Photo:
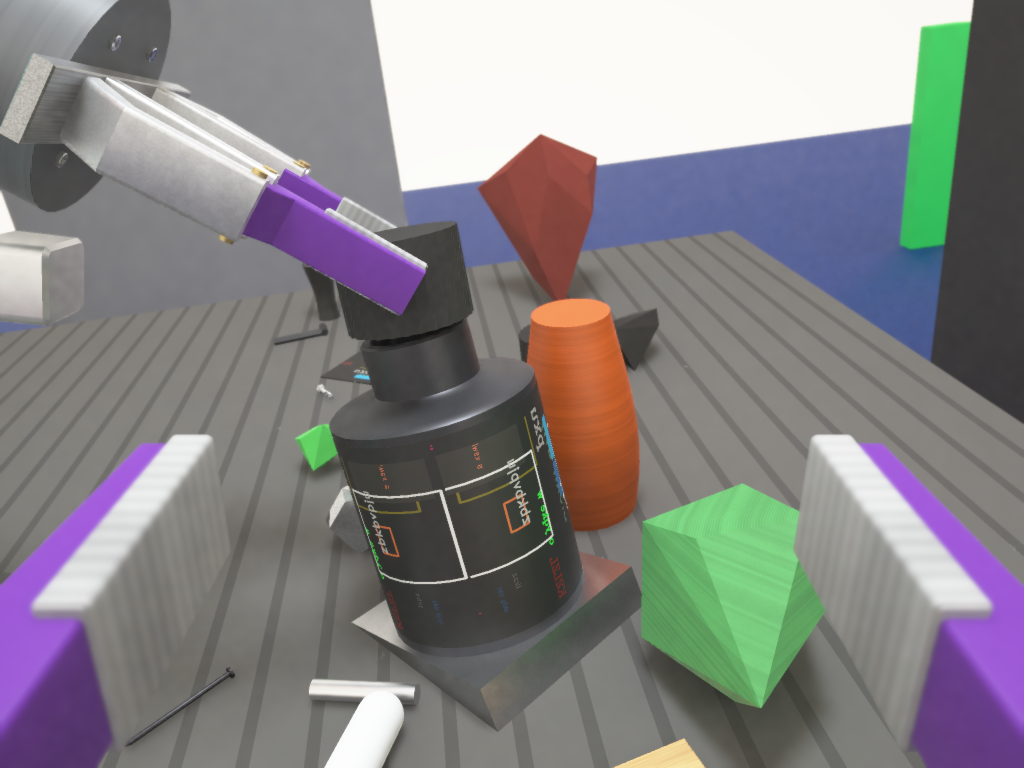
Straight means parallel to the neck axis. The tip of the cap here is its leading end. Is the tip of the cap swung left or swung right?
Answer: It's swung left.
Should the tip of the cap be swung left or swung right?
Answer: It should be swung right.
